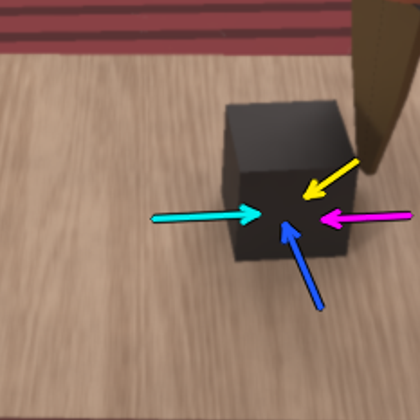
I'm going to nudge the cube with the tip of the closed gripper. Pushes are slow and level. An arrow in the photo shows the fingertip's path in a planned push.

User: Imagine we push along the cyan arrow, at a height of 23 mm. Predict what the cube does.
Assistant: It slides, and turns counterclockwise by about 15° (seen from above).
